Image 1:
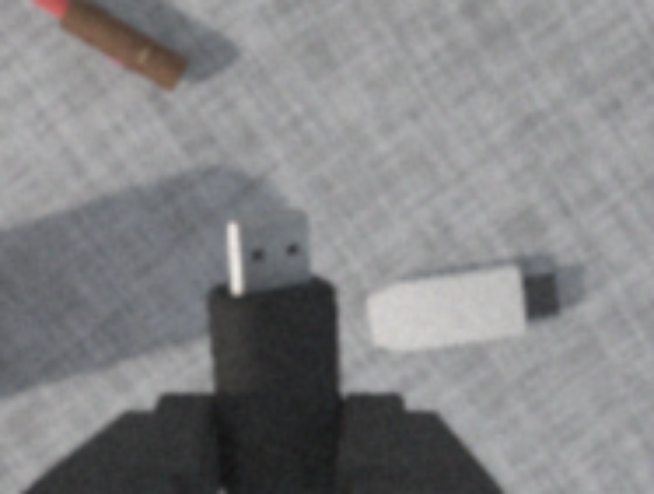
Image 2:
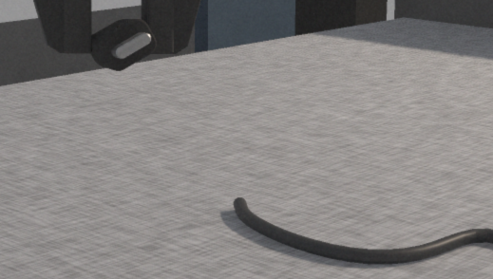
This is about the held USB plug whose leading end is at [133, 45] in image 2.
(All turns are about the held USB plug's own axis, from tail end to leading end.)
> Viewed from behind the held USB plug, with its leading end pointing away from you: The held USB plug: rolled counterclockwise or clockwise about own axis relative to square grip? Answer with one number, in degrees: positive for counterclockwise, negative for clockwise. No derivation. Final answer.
-30
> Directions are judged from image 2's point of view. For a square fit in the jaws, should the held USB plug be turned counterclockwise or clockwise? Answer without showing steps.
Clockwise
